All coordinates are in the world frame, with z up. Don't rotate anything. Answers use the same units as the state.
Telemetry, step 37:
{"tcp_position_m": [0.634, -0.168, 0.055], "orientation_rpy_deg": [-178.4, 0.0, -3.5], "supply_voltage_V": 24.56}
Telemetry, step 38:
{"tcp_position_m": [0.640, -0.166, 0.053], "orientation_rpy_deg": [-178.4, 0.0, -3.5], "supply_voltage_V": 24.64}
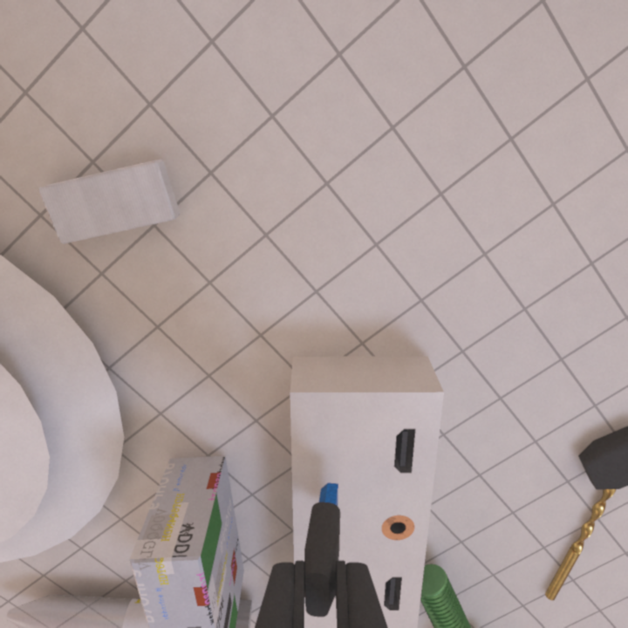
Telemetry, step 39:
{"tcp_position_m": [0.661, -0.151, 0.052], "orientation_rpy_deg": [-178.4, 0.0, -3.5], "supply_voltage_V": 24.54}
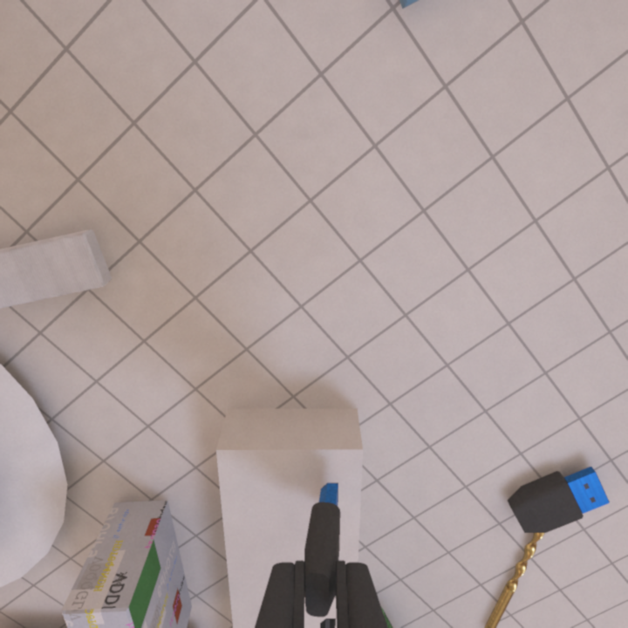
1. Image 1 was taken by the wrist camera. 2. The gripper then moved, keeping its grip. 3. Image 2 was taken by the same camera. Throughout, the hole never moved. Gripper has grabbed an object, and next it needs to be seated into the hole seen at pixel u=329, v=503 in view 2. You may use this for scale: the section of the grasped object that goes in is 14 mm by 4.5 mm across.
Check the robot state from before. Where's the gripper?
[0.661, -0.151, 0.052]
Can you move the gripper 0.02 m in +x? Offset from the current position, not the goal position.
[0.020, 0.000, 0.000]
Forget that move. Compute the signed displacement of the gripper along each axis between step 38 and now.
[0.021, 0.015, -0.001]
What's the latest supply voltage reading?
24.54 V
